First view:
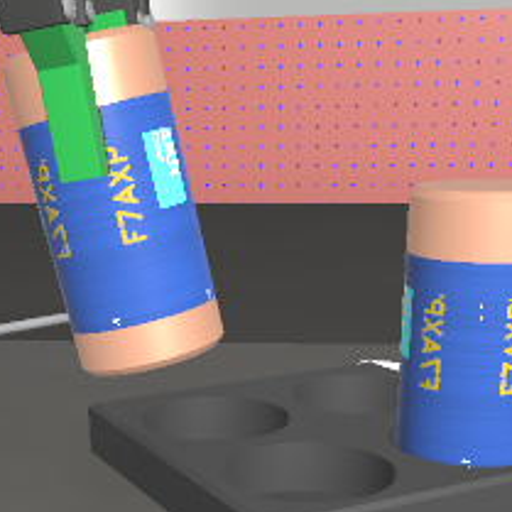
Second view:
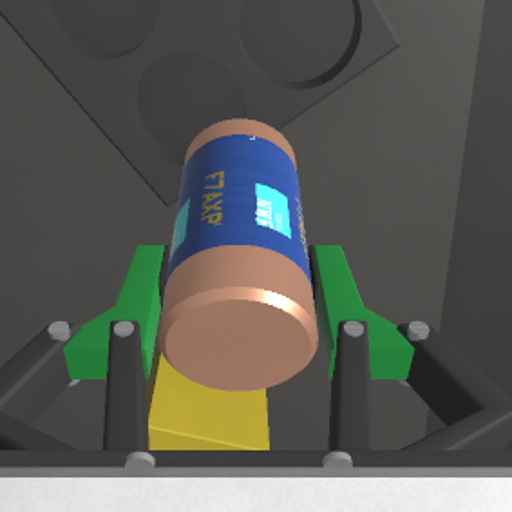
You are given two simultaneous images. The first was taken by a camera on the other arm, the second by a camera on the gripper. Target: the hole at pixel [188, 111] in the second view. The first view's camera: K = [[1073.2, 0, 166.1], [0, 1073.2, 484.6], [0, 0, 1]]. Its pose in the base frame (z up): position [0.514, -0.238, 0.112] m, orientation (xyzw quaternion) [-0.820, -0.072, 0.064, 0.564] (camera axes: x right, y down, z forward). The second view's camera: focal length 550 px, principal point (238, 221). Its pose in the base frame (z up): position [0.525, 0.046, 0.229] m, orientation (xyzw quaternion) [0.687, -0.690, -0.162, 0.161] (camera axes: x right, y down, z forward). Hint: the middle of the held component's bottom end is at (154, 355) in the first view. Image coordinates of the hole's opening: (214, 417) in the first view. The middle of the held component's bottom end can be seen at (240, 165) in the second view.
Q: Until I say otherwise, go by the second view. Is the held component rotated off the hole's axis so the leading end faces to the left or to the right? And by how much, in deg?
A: Left, 1°
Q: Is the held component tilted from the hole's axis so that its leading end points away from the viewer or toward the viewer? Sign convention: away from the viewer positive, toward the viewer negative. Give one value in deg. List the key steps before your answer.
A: If it were straight, the held component would be seen about 21° from end-on
It's seen about 33° from end-on
Its rear end leans 33 - 21 = 12° away from the viewer, so its leading end points toward the viewer
=> -12
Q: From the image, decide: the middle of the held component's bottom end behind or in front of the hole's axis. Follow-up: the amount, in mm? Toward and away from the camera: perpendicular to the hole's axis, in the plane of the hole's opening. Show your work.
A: The second view: leading end at (240, 165), hole at (188, 111)
The first view: leading end at (154, 355), hole at (214, 417)
Let g be the gap along the axis, d the offset away from the second view's camera, and s the offset to the right in the second view
s ≈ 22.0 mm
In the second view it looks 12.5 mm out along the axis: 0.28 g + 0.95 d - 0.17 s = 12.5
In the first view it looks 17.2 mm out along the axis: 0.96 g + 0.09 d - 0.28 s = 17.2
Solving: g = 23.4 mm, d = 10.2 mm
=> Behind, 10.2 mm
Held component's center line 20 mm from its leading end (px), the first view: (136, 284)
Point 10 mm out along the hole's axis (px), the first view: (214, 385)
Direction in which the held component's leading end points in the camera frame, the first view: [0.24, 0.92, 0.30]
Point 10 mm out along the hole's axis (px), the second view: (186, 118)
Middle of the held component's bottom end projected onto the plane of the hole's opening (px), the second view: (240, 144)
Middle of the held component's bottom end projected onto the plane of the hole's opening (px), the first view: (156, 436)
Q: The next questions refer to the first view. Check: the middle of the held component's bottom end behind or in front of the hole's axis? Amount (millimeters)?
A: In front, 17.4 mm
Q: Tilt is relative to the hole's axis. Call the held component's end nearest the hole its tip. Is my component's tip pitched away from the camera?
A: No.
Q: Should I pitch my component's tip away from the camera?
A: Yes.
